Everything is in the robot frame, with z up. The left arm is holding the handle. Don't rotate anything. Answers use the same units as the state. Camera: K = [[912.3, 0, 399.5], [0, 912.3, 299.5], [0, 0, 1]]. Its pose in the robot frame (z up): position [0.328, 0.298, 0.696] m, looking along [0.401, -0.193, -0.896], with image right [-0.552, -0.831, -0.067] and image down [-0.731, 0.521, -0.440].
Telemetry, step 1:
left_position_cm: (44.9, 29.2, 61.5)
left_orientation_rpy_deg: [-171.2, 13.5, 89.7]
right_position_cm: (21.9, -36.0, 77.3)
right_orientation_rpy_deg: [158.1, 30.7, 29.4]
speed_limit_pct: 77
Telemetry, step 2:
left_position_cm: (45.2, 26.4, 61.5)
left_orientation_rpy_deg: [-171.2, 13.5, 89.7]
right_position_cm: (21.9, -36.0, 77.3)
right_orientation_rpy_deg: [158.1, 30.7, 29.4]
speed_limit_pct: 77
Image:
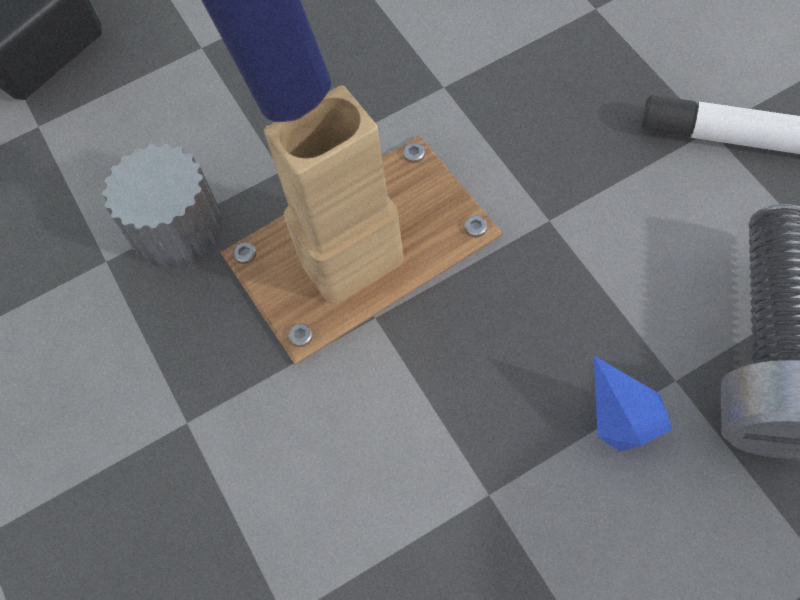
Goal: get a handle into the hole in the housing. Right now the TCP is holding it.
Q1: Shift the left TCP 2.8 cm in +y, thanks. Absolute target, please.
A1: (45.2, 29.2, 61.5)

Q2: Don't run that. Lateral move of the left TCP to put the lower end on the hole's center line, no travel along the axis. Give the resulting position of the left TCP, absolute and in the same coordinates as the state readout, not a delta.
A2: (44.9, 26.2, 61.5)
